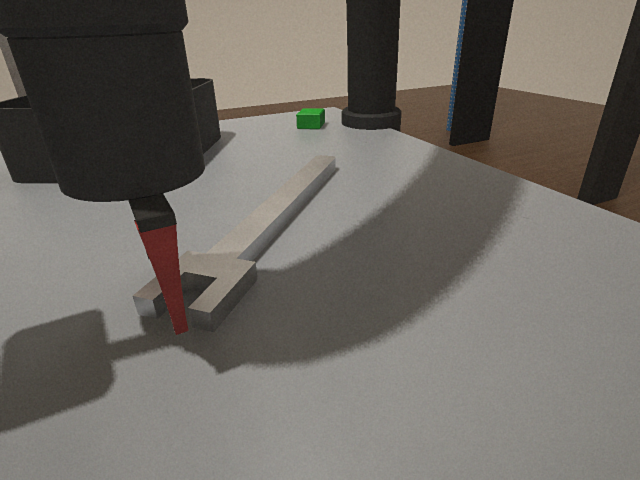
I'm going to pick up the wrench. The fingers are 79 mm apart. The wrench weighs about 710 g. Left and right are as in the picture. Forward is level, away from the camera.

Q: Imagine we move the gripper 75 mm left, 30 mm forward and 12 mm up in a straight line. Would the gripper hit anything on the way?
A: No.
